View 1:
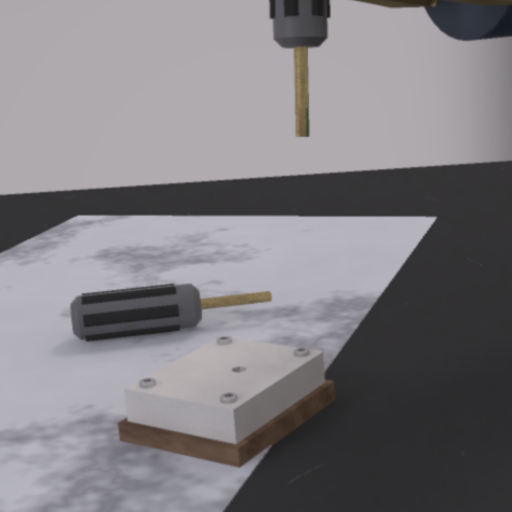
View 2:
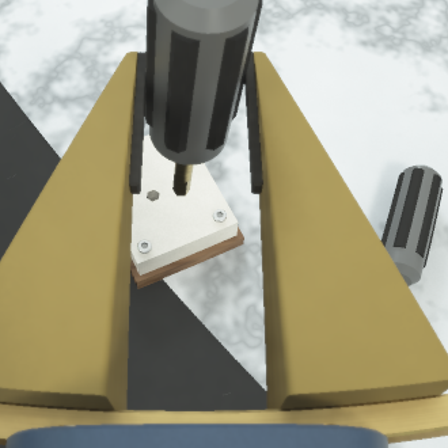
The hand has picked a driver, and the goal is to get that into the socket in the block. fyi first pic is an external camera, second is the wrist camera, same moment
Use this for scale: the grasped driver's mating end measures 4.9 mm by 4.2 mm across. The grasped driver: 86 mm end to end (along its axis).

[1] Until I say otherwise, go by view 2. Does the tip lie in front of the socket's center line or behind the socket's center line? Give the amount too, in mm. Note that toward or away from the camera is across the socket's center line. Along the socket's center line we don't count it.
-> 42 mm in front
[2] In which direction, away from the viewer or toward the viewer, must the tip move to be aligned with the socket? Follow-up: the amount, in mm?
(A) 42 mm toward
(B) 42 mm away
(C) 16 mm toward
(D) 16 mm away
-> B
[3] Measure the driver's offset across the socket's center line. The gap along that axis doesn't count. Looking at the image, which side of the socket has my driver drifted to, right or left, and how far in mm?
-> Right, 10 mm
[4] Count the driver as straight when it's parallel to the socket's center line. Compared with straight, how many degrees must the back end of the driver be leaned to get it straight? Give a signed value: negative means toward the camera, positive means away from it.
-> +7°
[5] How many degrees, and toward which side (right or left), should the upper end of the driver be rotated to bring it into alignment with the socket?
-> 4° to the left
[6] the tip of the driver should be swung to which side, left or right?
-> right
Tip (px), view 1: [302, 136]
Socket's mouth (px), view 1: [239, 369]
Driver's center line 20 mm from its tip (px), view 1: [301, 79]
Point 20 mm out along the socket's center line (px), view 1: [234, 313]
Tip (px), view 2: [181, 190]
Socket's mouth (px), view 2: [153, 195]
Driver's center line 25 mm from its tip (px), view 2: [186, 148]
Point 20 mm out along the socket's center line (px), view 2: [149, 169]
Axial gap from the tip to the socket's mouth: 73 mm
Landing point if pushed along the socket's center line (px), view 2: [186, 287]
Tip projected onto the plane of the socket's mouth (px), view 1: [314, 332]
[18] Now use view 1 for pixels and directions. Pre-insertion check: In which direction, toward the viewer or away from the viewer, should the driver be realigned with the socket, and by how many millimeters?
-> Toward the viewer, 33 mm
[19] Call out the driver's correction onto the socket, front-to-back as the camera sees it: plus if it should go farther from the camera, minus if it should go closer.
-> -33 mm
